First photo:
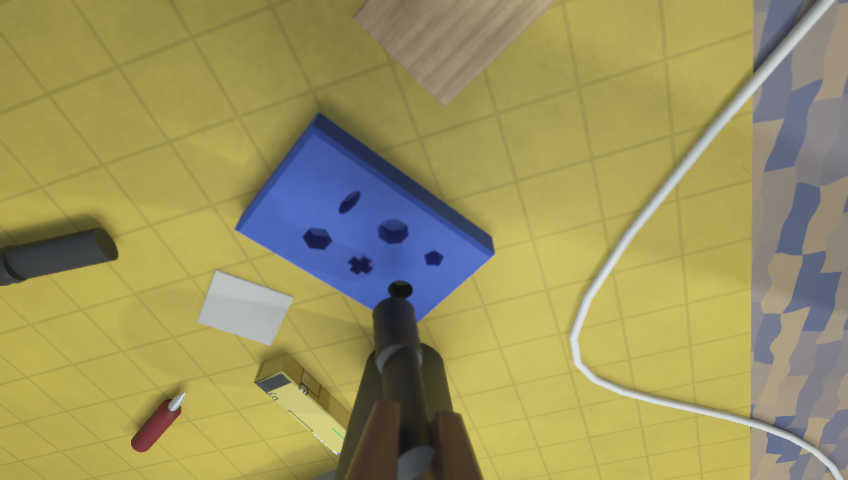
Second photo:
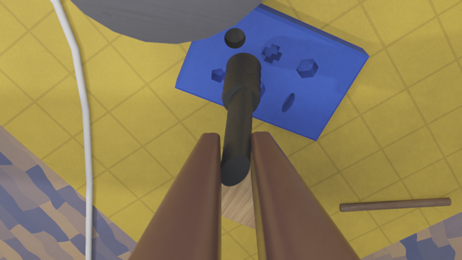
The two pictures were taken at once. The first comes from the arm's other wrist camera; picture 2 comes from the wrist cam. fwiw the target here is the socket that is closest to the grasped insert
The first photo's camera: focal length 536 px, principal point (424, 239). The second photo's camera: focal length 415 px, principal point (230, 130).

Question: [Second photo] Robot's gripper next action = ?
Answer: Tilt the grasped insert's tail end 6° right and 8° toward the camera, pivoting on its tip. Shift the grasped insert 0.0032 m left and 0.0051 m toward the camera. Then push it straight in.
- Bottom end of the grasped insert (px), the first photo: (392, 300)
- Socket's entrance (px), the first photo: (400, 290)
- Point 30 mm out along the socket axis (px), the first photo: (396, 350)
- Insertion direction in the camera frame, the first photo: [0.00, -0.58, 0.81]
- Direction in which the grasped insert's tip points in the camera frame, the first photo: [-0.12, -0.47, 0.87]
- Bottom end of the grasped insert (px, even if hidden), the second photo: (244, 58)
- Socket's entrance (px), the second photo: (234, 38)
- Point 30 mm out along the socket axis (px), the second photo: (236, 63)
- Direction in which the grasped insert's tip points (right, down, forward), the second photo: [0.07, -0.63, 0.77]
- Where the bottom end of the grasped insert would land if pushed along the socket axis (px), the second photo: (243, 48)
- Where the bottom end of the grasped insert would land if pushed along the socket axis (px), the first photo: (393, 278)
